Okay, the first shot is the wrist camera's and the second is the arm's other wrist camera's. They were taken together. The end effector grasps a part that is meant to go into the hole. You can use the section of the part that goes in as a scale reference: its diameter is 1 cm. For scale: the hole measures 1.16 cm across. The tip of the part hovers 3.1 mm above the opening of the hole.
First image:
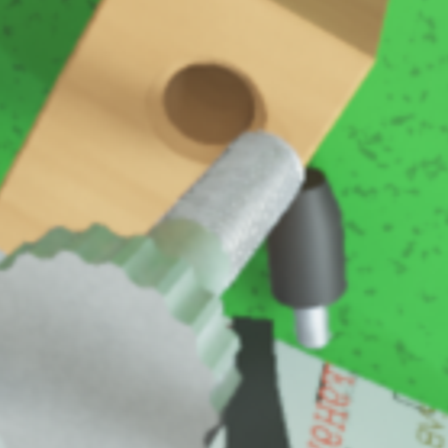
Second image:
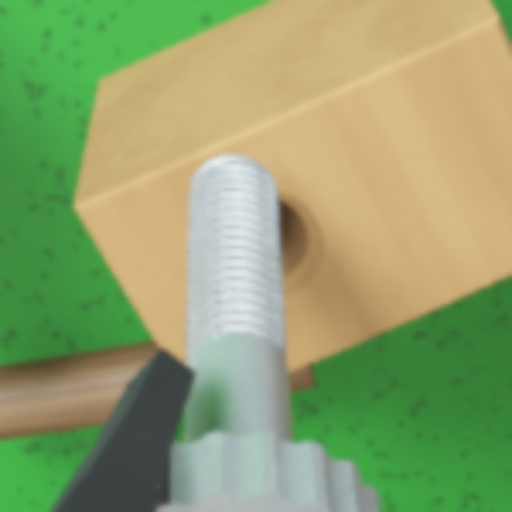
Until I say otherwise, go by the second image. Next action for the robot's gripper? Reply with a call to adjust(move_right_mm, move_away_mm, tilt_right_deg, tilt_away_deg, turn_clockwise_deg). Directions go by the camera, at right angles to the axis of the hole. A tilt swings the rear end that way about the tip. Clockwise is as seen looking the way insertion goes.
adjust(2.6, 9.0, 1, -12, 0)
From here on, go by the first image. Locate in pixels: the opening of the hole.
(205, 111)
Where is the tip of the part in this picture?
(263, 168)
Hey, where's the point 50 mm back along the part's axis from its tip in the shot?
(100, 358)
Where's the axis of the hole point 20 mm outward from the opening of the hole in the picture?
(166, 197)
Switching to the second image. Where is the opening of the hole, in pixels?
(259, 247)
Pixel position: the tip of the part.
(233, 189)
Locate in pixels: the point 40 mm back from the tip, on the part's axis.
(239, 458)
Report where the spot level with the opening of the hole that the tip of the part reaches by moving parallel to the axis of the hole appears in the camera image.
(233, 177)
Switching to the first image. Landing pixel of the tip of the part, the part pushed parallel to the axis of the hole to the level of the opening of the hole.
(267, 156)
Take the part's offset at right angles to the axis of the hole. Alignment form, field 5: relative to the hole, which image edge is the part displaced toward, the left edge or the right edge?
Right edge
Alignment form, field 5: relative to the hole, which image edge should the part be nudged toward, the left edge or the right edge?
Left edge
